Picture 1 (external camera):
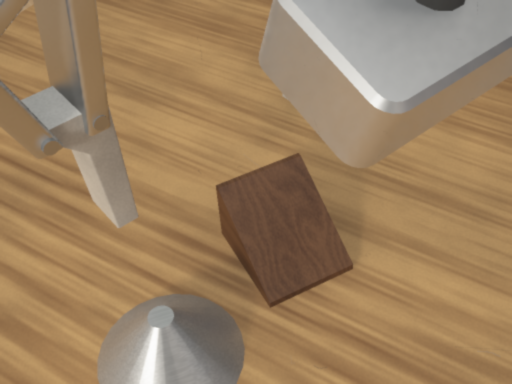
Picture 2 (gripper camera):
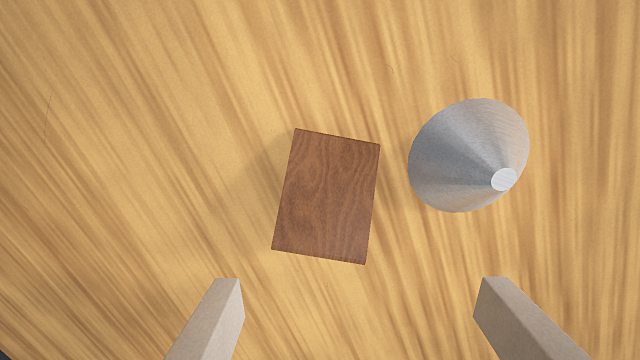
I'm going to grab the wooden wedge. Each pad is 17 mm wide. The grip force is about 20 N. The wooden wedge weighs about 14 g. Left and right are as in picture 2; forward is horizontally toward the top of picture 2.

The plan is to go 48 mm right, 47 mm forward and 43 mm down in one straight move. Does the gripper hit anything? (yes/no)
yes
